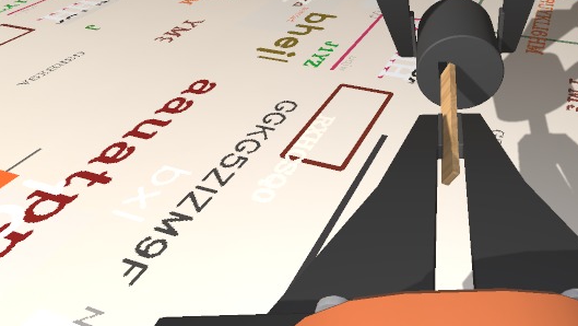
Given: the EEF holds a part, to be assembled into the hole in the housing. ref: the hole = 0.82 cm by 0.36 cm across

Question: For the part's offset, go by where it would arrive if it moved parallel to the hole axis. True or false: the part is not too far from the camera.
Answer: True
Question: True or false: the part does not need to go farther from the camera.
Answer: False
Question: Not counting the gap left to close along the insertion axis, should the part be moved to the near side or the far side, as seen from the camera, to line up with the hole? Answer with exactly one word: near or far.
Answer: far
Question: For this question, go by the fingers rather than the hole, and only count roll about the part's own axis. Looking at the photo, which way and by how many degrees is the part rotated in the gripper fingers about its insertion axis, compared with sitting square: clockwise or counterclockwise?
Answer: clockwise, 31°
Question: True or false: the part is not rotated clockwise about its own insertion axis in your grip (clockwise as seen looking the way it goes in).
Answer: False
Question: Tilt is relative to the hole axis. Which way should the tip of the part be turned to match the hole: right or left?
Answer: Left
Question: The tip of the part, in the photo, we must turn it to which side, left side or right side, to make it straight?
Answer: left
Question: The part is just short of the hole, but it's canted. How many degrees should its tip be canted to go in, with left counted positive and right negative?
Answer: +2°
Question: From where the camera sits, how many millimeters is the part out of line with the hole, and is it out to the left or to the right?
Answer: 2 mm, to the right
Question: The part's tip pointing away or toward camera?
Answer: toward
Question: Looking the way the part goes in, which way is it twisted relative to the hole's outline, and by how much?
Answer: Clockwise, 31°
